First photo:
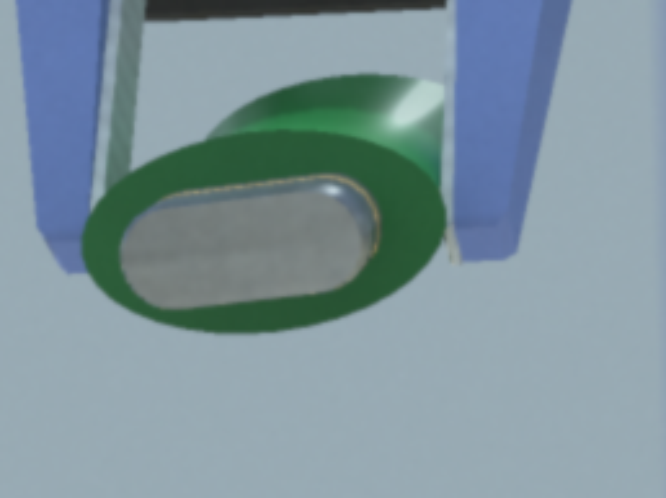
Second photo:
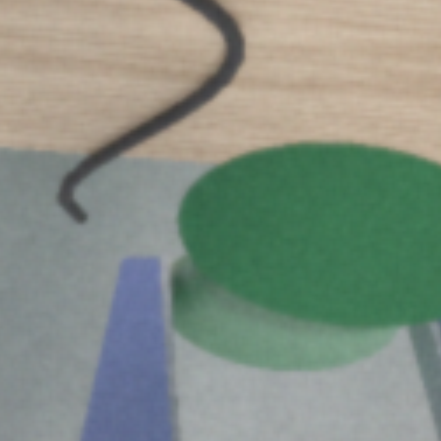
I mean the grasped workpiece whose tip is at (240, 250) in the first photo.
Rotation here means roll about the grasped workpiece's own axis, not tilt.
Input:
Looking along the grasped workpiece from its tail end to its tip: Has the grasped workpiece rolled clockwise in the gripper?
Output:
yes
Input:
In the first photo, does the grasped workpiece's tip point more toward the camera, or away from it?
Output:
toward
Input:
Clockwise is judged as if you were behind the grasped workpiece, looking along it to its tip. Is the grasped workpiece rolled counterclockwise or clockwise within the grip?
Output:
clockwise
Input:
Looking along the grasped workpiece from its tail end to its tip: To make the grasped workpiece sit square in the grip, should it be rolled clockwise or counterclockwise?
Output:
counterclockwise
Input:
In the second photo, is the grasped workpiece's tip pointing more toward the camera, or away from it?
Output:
away
